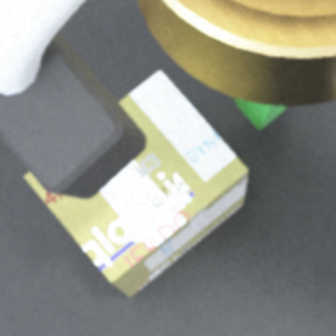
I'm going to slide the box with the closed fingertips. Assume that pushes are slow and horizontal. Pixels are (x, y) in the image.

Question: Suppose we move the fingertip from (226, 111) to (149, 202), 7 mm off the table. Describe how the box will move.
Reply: It slides along with almost no turn.
